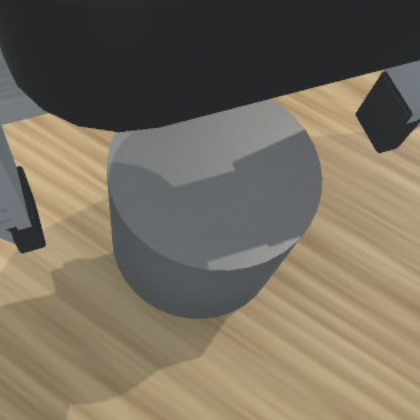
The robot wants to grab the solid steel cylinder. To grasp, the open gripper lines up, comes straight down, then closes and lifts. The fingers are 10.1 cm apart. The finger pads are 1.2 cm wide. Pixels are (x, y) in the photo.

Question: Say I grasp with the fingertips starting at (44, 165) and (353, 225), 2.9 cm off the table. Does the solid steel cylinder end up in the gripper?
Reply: Yes
